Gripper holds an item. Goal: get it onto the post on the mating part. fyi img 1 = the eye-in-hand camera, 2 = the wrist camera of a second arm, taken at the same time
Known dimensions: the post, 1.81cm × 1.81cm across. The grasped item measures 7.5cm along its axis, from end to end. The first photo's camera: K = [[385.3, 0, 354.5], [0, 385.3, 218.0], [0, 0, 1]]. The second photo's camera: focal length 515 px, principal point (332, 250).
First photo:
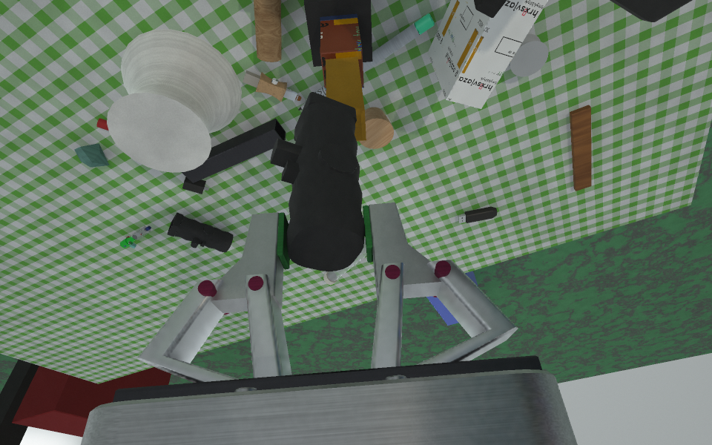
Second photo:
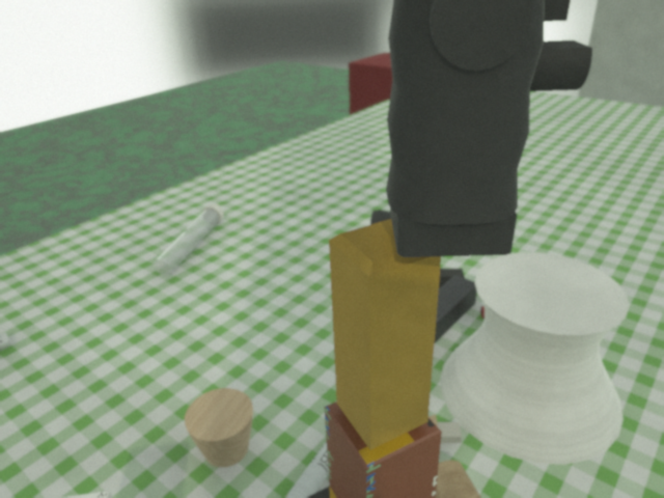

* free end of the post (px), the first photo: (347, 129)
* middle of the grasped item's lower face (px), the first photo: (324, 119)
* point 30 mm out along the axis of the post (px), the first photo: (350, 170)
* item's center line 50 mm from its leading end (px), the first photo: (325, 196)
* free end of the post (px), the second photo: (383, 238)
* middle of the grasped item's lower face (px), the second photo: (445, 229)
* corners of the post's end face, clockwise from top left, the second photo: (340, 233), (392, 218), (428, 243), (373, 261)
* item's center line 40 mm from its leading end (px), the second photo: (462, 24)
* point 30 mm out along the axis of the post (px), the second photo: (385, 101)
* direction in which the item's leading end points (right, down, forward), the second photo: [0.04, 0.86, 0.51]
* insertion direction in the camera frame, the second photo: [0.04, 0.86, 0.51]
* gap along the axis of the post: 3.5 mm
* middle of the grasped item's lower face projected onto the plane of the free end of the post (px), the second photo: (444, 244)
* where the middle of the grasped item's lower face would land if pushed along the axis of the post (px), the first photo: (324, 115)
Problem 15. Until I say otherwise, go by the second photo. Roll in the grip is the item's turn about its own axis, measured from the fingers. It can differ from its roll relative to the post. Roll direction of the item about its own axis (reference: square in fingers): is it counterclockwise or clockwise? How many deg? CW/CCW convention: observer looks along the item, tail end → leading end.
clockwise, 29°
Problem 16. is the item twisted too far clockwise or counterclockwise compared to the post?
clockwise
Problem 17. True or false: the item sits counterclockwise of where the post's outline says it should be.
False.
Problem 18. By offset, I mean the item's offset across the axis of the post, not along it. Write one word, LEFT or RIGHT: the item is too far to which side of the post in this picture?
RIGHT
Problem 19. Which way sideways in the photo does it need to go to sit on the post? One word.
left
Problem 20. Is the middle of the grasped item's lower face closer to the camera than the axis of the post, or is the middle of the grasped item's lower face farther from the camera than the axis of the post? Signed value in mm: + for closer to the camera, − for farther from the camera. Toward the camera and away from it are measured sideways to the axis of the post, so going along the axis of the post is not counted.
+1.4
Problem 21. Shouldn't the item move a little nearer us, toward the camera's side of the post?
No
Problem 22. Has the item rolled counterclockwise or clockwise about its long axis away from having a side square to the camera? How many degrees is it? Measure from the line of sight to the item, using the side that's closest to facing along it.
counterclockwise, 12°
